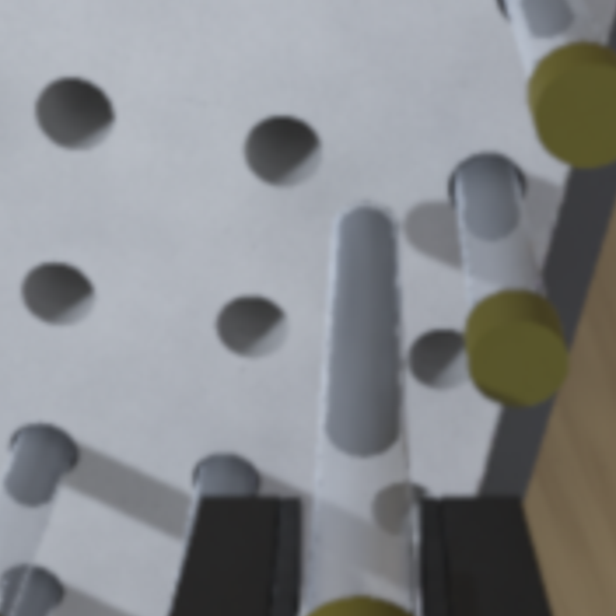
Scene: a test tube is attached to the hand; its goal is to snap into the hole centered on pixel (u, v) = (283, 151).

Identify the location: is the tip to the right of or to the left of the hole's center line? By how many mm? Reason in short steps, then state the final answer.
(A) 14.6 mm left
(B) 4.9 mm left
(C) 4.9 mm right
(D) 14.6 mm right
Tip at [365, 227], hole at [283, 151]
Gap along the axis ≈ 10.5 mm
Pushed straight in, it lands at [366, 198]
Its miss has a component of 88.3 px to the right
Scale that way ≈ 6.06 px/mm
Offset = 88.3 / 6.06 = 14.6 mm
Answer: D

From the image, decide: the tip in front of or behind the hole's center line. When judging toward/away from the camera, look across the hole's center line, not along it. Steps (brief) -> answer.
Tip at [365, 227], hole at [283, 151]
Gap along the axis ≈ 10.5 mm
Pushed straight in, it lands at [366, 198]
Its miss has a component of 37.7 px away from the viewer
Scale that way ≈ 5.51 px/mm
Offset = 37.7 / 5.51 = 6.8 mm
Answer: behind

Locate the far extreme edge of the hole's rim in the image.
[279, 187]

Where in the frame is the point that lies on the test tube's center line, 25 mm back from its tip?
[364, 308]

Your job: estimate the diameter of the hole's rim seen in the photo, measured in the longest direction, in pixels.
79

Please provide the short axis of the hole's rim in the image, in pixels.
72

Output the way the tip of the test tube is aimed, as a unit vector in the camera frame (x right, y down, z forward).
[0.01, -0.42, 0.91]

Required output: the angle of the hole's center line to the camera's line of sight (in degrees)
24

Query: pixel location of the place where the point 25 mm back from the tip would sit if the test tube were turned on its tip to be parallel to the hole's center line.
[362, 308]
